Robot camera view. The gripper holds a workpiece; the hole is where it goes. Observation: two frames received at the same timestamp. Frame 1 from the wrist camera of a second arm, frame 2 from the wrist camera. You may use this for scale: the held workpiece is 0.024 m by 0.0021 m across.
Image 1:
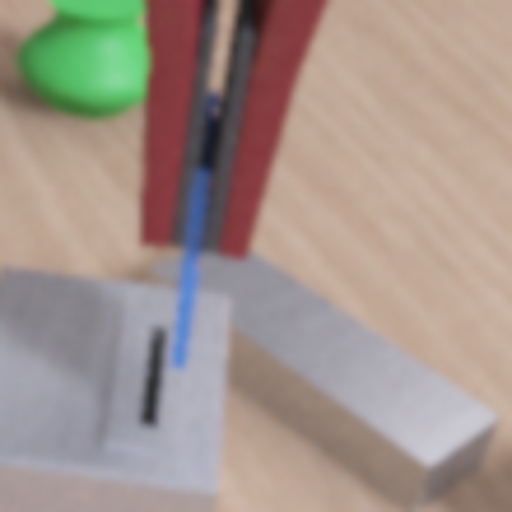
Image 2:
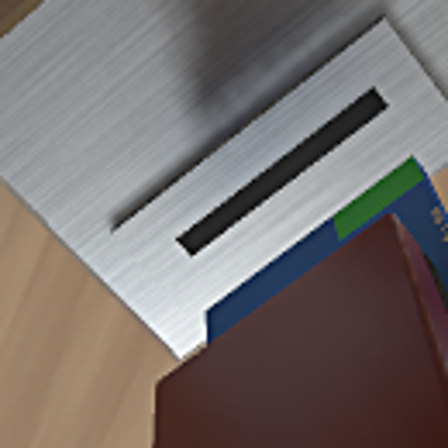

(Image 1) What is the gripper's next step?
Move the workpiece 0.0030 m to the left. Then slide it straight in.

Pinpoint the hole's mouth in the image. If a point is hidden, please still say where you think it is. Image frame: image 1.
[154, 374]

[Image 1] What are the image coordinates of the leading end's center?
[183, 319]

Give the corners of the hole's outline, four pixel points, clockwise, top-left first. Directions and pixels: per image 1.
[152, 325], [168, 327], [157, 428], [139, 425]

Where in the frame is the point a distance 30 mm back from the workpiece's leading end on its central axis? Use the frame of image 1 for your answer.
[206, 141]

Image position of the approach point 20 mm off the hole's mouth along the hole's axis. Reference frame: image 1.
[170, 266]

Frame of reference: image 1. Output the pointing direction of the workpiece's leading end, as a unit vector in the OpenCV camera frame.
[-0.09, 0.74, 0.67]

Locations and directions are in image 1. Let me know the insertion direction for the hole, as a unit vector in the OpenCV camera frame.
[-0.11, 0.73, 0.68]

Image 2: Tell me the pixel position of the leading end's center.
[312, 242]

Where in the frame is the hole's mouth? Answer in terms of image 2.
[279, 174]

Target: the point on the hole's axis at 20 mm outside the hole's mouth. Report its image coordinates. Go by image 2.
[302, 267]

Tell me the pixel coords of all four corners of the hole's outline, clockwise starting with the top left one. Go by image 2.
[174, 239], [373, 86], [389, 106], [191, 257]

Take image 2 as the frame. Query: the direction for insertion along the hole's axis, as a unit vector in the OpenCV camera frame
[-0.05, -0.53, 0.85]

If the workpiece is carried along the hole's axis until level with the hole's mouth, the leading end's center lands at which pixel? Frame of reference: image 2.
[299, 194]

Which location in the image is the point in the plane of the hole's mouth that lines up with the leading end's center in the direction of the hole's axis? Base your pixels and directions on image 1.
[173, 376]
